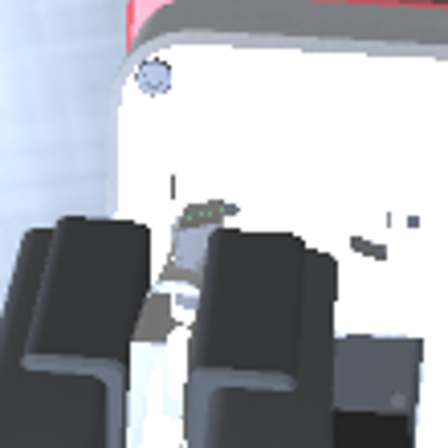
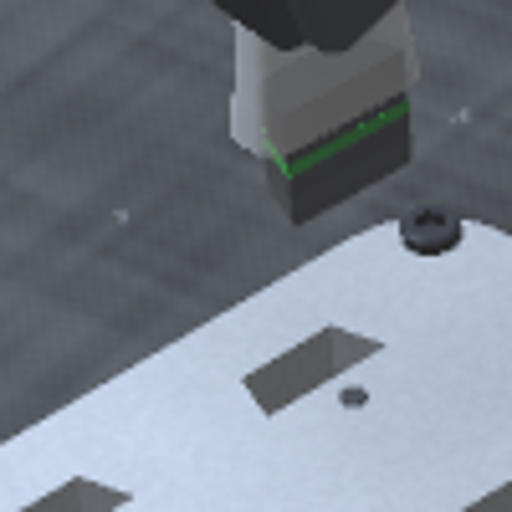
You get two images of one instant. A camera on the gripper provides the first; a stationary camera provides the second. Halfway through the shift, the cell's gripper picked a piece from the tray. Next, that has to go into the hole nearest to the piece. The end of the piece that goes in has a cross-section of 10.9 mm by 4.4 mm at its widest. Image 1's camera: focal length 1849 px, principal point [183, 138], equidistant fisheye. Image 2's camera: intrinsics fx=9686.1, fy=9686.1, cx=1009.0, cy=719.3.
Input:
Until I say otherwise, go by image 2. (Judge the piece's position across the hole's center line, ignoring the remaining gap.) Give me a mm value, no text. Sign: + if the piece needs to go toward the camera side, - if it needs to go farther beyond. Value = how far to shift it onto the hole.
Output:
-1.1

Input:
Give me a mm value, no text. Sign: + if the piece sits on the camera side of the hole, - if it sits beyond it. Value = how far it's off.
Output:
1.1

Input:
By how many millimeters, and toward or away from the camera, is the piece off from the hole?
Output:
1.1 mm toward the camera.

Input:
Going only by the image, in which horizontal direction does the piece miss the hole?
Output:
Rightward
